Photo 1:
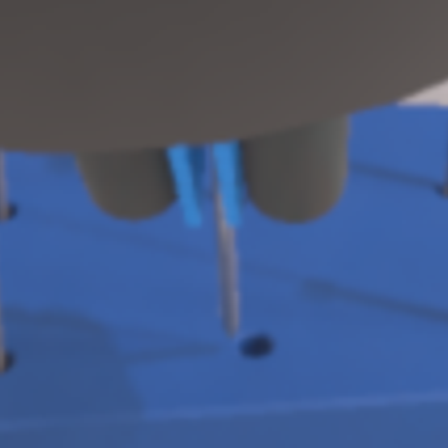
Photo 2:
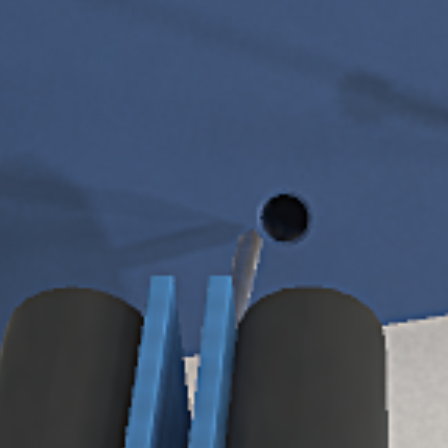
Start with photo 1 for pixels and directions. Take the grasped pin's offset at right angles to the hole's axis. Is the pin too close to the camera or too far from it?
Too close
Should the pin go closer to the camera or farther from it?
Farther
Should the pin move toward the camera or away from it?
away
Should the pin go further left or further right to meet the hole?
right
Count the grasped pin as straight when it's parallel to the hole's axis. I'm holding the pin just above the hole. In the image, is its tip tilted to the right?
Yes
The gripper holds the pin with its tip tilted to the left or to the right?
The tip is tilted to the right.
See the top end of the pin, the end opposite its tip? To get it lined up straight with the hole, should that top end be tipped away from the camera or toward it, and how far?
Away from the camera, 17 degrees.
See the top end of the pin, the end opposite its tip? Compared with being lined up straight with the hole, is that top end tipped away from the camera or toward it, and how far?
Toward the camera, 17 degrees.
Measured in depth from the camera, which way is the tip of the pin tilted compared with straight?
Away from the camera
